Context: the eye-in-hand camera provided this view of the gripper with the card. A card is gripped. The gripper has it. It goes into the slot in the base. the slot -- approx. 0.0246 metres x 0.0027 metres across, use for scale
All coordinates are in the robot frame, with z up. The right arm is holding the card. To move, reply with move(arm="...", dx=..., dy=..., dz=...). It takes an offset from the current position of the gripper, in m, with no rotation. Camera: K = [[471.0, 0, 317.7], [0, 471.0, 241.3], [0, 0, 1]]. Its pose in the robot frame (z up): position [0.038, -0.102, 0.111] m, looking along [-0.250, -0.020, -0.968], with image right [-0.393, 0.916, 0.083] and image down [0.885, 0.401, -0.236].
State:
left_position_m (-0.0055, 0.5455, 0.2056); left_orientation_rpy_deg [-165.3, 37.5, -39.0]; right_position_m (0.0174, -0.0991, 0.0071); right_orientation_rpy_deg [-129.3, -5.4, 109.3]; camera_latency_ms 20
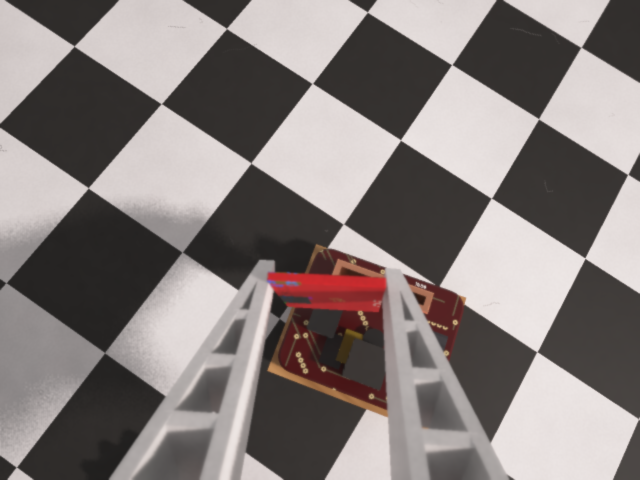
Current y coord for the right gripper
-0.0991 m
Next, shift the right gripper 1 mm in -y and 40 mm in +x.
move(arm="right", dx=0.0400, dy=-0.0010, dz=0.0000)
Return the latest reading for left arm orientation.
[-165.3, 37.5, -39.0]
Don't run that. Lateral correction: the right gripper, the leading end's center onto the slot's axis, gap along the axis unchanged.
move(arm="right", dx=-0.0108, dy=0.0102, dz=0.0011)
